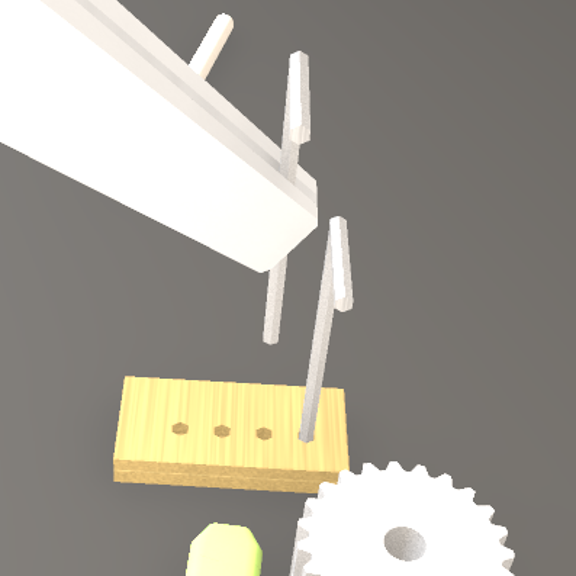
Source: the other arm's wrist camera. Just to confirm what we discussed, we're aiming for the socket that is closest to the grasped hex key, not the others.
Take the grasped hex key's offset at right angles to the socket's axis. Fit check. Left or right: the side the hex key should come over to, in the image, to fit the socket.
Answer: Right
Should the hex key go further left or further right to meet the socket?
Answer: right
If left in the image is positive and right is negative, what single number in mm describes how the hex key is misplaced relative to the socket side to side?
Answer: +1 mm
